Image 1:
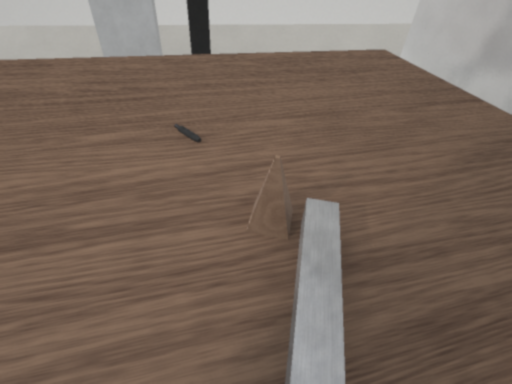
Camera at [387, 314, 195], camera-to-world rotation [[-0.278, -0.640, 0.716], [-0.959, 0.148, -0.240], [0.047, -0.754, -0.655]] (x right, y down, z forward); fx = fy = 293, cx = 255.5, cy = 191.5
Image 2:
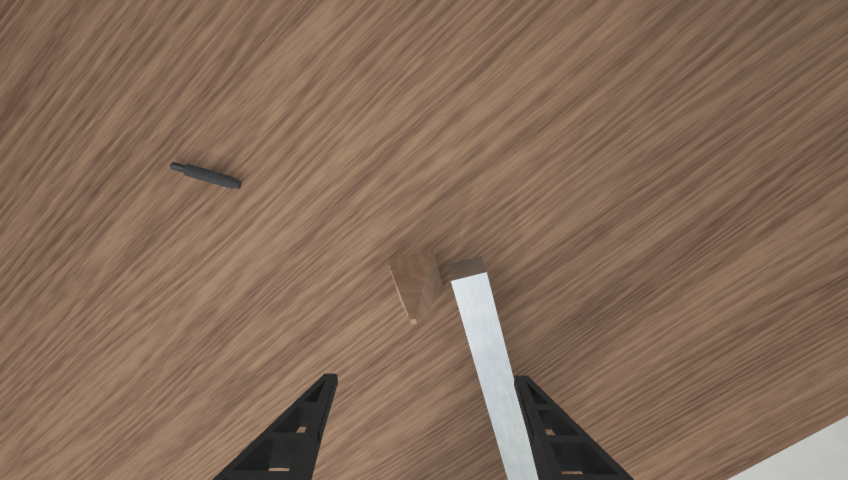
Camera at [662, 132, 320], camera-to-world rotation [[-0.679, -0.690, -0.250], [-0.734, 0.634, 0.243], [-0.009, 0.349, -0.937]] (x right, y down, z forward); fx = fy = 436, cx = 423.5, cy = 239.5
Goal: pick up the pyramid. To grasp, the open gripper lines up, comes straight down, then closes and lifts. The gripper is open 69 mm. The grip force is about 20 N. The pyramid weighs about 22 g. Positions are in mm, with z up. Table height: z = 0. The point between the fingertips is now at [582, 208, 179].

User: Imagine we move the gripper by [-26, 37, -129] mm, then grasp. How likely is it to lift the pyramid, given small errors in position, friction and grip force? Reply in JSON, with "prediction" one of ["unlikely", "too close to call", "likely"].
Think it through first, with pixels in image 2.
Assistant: Open fingertips: [364, 311] and [462, 312]
Their height above the table: 50 mm
Way in: clear.
The fingers overlap it by 20 mm from their tips.
Width at the pads: 13 mm
Once gripped, the pads press on it about 20° from head-on.
Weight: about 22 g
Center of mass: [415, 286], 4 mm horizontally from the middle of where it's gripped
The pads can hold that.
Answer: {"prediction": "likely"}

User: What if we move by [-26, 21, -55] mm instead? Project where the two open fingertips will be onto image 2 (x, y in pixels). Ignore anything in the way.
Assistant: [367, 363] and [496, 364]

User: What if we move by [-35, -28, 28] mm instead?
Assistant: [453, 449] and [659, 451]

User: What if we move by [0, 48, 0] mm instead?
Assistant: [259, 441] and [424, 443]

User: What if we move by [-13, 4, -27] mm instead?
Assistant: [364, 362] and [514, 364]
